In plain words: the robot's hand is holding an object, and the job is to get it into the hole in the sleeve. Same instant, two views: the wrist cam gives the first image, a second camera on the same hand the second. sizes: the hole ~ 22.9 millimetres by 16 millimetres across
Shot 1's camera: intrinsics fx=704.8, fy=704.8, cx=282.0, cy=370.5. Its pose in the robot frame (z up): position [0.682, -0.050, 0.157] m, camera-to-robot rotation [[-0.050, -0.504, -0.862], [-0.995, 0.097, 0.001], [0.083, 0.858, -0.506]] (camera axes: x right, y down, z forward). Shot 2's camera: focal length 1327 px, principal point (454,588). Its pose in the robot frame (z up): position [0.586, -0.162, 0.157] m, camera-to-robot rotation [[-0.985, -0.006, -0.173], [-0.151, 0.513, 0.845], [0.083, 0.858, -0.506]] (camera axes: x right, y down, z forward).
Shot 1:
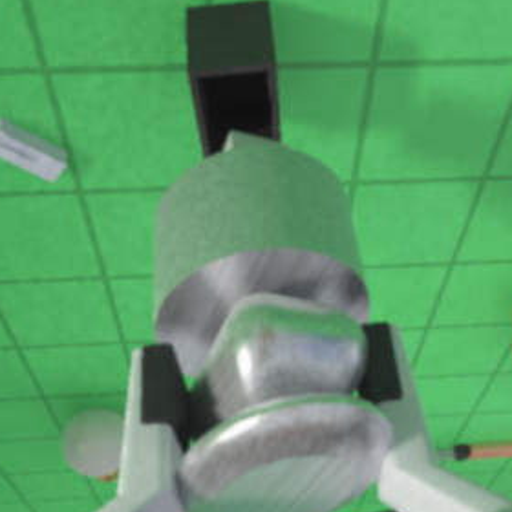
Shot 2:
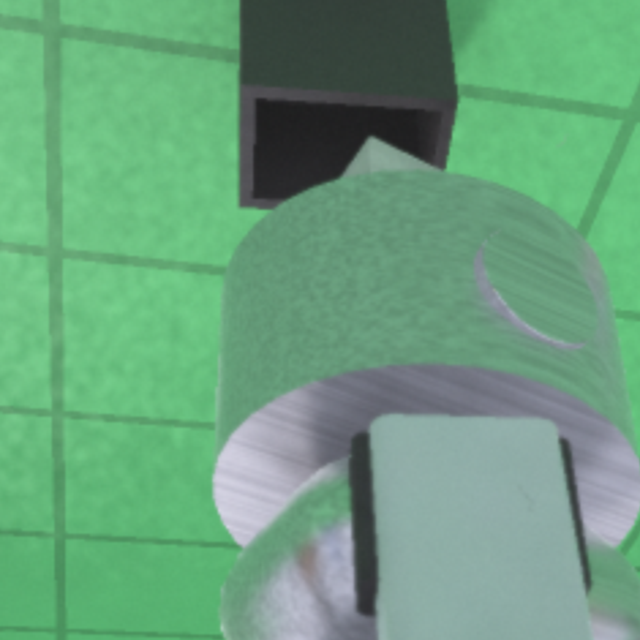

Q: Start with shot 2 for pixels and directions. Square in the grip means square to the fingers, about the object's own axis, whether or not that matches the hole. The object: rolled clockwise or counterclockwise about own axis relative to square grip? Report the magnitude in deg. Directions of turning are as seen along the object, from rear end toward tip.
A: clockwise, 24 degrees

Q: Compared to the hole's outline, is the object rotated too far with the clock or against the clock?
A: with

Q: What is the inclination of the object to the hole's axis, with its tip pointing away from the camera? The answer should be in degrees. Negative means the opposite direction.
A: +2

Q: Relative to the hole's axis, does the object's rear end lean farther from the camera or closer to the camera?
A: closer

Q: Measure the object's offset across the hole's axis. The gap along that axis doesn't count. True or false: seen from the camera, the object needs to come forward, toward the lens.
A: True

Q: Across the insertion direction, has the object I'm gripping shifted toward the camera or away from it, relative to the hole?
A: It has shifted away from the camera.
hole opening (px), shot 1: (238,116)
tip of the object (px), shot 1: (245,170)
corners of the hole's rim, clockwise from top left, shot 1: (195,77), (269,70), (275,151), (210,158)
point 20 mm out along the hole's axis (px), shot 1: (242,179)
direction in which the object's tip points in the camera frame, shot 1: [-0.11, -0.84, 0.53]
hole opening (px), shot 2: (344,156)
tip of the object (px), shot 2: (413,207)
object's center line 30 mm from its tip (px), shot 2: (424,391)
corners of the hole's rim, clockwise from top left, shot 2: (255,97), (442,110), (425,208), (252,198)
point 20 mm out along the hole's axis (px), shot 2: (351,271)
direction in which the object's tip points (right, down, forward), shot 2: [-0.06, -0.84, 0.53]
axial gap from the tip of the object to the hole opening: 8.9 mm
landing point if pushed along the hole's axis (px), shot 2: (408,157)
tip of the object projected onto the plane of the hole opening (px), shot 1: (243,144)

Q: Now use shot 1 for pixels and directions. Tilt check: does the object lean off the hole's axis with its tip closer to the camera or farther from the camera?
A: farther

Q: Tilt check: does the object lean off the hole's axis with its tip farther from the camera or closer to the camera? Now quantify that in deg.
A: farther, 2 degrees
